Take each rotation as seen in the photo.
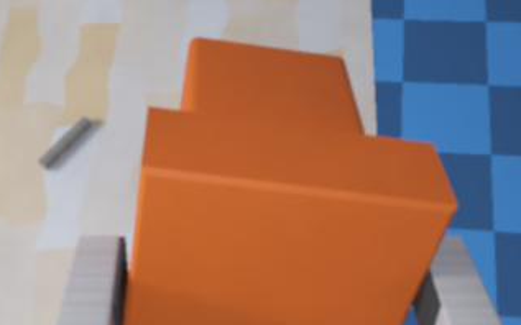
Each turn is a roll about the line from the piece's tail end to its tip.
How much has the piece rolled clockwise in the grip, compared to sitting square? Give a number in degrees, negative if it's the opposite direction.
8

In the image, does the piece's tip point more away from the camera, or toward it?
Away

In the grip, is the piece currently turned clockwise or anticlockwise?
Clockwise
